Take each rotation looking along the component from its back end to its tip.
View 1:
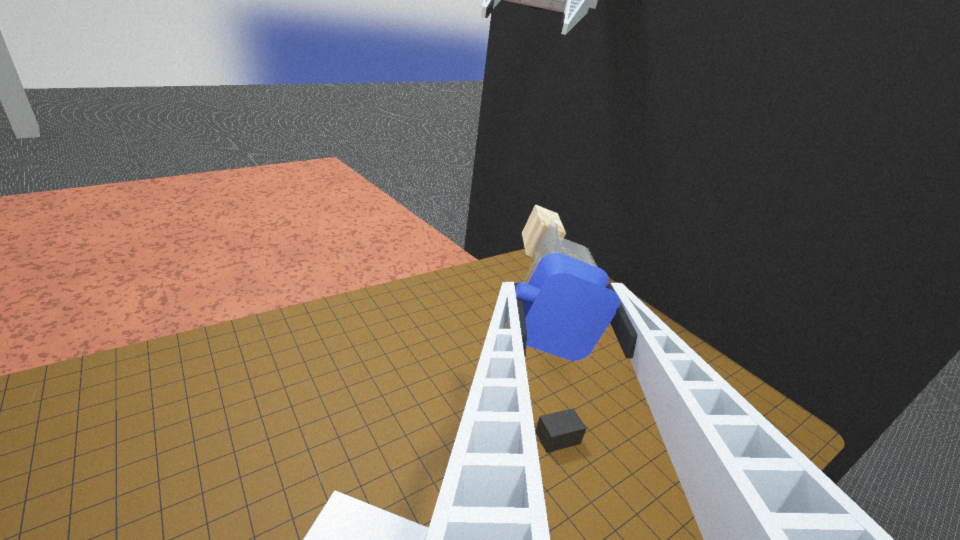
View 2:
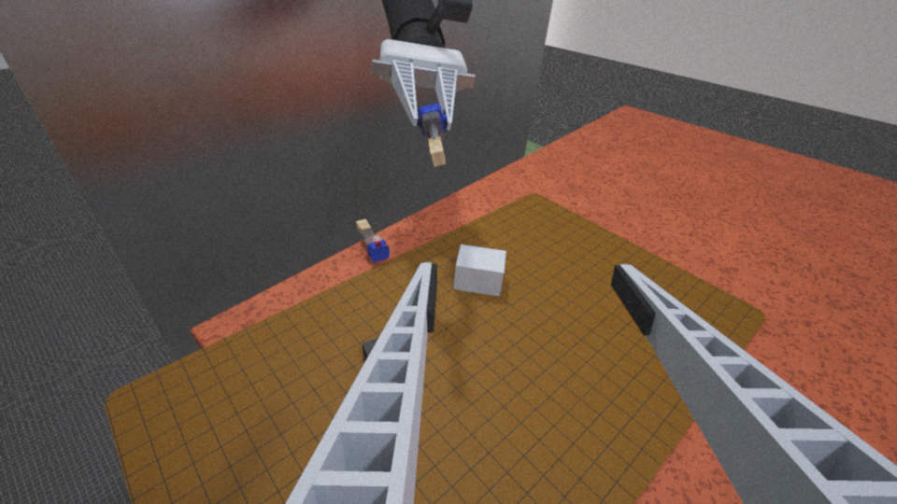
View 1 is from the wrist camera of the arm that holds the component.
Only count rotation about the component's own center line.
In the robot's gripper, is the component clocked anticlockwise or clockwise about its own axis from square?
Clockwise

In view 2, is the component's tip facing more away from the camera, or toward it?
Toward

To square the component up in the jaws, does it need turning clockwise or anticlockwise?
Anticlockwise
